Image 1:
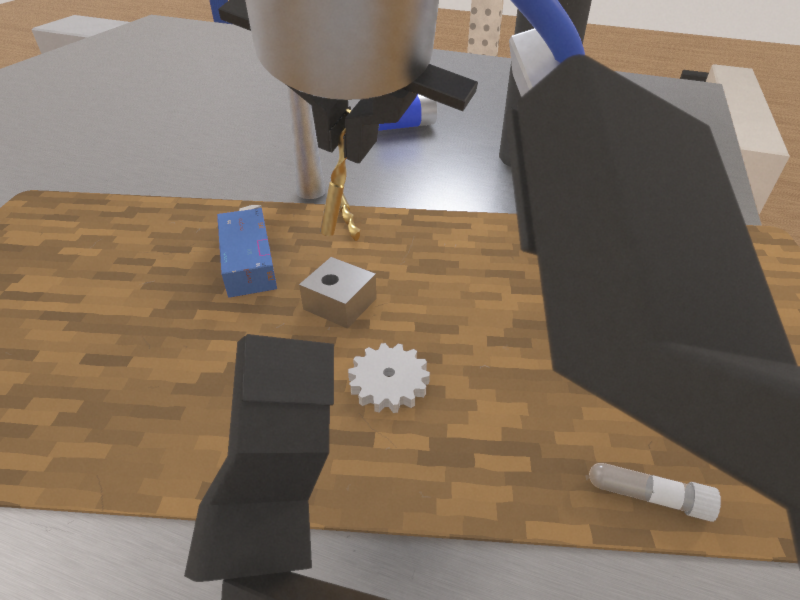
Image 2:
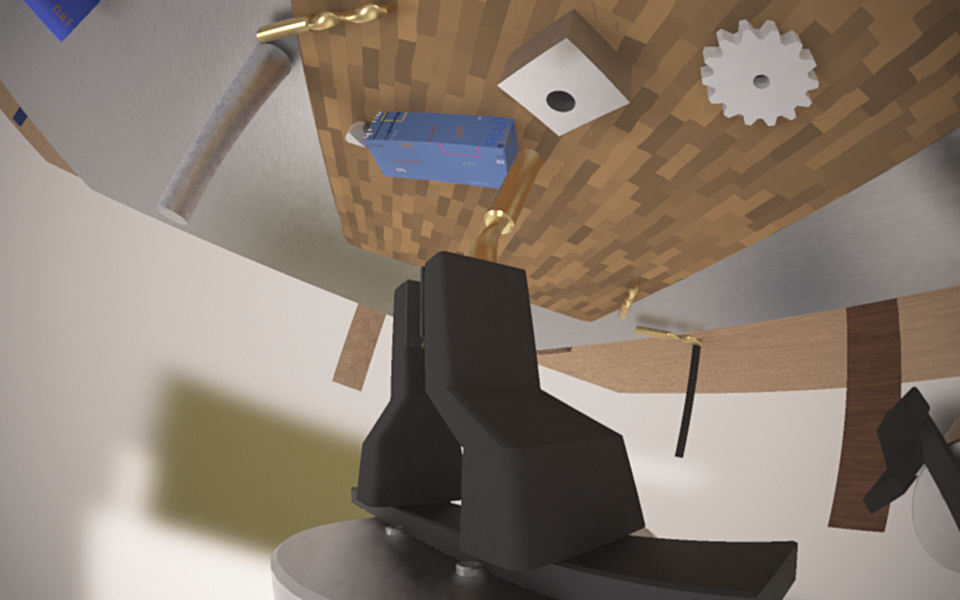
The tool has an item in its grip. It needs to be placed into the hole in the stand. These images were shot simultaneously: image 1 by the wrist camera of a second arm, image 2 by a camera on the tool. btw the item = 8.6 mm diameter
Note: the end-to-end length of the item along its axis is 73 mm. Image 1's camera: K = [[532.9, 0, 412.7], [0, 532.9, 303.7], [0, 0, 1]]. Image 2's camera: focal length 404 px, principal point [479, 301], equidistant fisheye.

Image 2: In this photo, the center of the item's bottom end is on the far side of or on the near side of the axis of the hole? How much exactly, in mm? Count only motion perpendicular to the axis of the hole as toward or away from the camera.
near side, 1 mm
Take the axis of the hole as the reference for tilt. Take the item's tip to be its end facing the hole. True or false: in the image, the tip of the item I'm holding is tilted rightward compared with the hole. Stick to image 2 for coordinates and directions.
True
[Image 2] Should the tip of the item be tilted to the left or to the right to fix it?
The tip should be tilted to the left.
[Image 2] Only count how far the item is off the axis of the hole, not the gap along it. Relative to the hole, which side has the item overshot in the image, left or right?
Left
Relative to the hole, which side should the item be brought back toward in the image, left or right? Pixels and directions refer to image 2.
Right
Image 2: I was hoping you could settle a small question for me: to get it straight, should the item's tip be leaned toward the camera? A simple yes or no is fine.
Yes
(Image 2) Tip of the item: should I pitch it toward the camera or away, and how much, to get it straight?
Toward, 15°
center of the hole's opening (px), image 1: [330, 279]
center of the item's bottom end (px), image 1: [326, 233]
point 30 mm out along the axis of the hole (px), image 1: [325, 240]
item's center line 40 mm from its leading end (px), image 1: [339, 170]
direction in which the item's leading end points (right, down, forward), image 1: [-0.27, 0.80, 0.53]
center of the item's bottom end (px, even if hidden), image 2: [530, 158]
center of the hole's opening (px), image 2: [560, 101]
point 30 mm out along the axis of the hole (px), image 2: [546, 161]
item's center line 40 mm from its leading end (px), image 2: [488, 243]
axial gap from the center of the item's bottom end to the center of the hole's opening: 31 mm
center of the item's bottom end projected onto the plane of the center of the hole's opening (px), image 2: [546, 96]
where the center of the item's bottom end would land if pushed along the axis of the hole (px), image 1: [331, 274]
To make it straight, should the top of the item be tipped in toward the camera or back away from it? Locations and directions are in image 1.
It should be tipped 5 degrees in toward the camera.
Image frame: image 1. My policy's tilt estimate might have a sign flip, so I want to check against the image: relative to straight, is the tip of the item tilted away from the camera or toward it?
The tip is tilted toward the camera.
